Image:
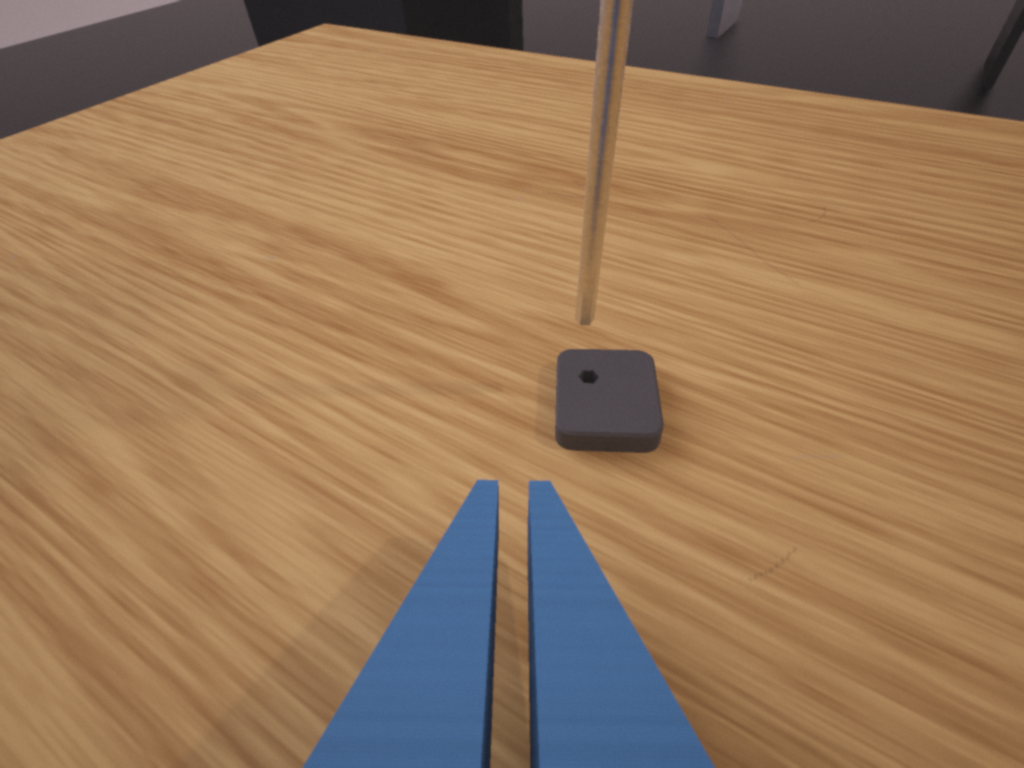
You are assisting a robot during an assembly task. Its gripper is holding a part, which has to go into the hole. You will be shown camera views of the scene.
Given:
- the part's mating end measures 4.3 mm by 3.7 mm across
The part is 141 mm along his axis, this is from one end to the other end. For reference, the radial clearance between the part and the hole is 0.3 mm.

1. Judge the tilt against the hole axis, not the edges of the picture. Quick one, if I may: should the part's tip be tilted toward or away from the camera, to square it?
Toward
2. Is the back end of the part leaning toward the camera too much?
Yes
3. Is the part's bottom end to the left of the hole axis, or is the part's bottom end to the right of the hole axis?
Left
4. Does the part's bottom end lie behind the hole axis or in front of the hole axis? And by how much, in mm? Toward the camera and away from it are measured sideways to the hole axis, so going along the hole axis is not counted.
1.1 mm in front
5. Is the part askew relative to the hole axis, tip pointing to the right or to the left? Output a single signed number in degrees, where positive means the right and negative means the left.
-1
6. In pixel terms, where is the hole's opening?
(589, 376)
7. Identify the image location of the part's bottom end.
(584, 319)
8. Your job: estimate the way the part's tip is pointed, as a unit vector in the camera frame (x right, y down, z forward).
[0.04, 0.59, 0.81]
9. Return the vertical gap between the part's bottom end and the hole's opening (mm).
18.8
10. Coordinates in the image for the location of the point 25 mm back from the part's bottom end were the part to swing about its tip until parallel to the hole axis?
(591, 217)
